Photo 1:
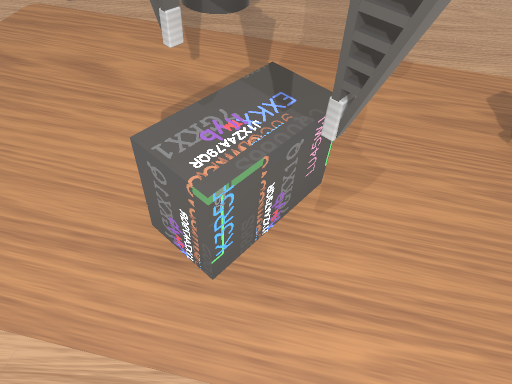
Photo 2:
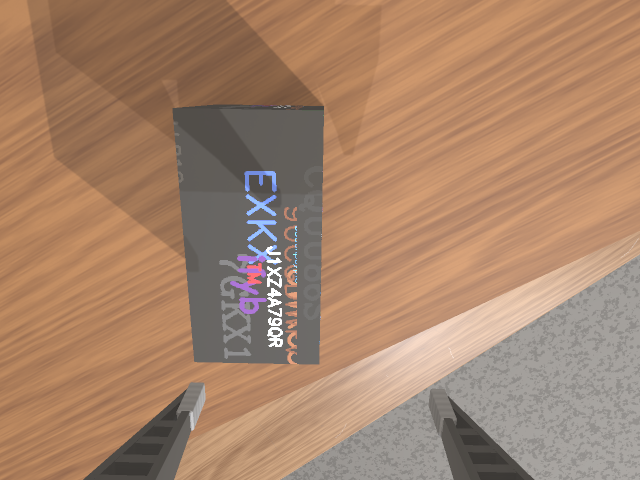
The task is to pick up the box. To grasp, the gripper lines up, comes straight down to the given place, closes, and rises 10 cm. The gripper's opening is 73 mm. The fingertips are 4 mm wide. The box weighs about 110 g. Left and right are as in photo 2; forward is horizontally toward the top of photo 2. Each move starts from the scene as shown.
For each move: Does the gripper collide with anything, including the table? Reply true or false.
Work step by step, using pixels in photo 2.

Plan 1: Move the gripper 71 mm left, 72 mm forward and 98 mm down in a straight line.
Path of the gripper's tip: (317, 393) to (175, 139)
Height above the table: 118 mm to 20 mm
After 71 mm, a finger hits the box at (320, 251).
Answer: true

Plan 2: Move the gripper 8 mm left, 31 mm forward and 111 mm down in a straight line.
Path of the gripper's tip: (317, 393) to (305, 214)
Height above the table: 118 mm to 7 mm
After 49 mm, a finger hits the box at (221, 285).
Answer: true

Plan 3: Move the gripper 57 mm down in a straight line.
Path of the gripper's tip: (317, 393) to (319, 311)
Height above the table: 118 mm to 61 mm
After 47 mm, a finger hits the box at (231, 314).
Answer: true
